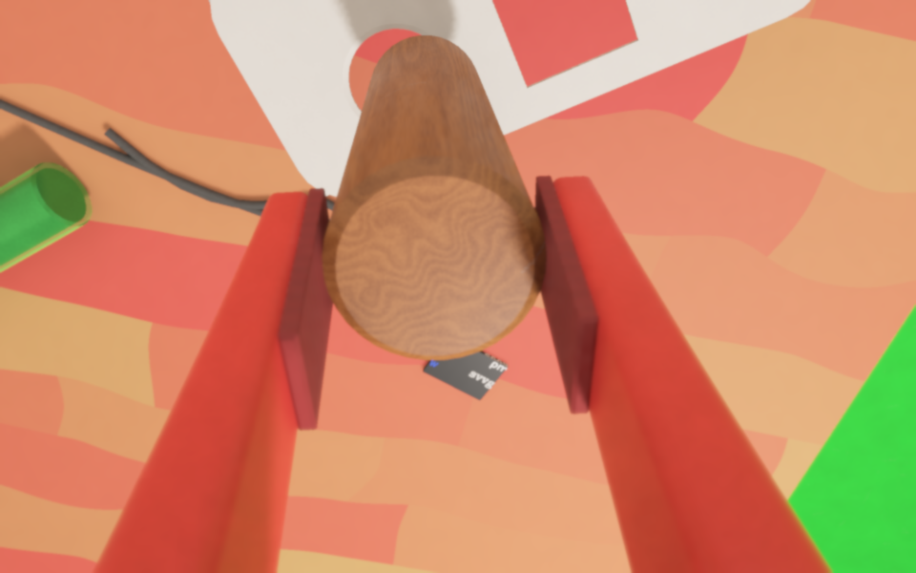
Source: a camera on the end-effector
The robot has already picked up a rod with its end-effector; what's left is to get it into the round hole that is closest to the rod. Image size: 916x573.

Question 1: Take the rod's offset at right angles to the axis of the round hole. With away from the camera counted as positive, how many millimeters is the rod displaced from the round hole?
-5.5 mm
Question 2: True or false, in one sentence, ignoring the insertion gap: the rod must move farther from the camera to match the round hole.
True, it must move farther from the camera.
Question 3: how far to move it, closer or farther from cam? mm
farther, 5.5 mm
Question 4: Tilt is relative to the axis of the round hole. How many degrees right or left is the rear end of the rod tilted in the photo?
3° right.
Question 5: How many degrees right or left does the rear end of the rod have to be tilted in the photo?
3° left.
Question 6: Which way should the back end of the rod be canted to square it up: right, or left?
It should be canted left.
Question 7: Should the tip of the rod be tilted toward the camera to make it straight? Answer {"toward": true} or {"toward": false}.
{"toward": true}
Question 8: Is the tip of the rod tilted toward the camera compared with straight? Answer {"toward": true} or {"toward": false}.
{"toward": false}
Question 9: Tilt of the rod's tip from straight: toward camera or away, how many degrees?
Away, 6°
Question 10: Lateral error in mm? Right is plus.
8.1 mm
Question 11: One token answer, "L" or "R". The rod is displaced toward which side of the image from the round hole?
R
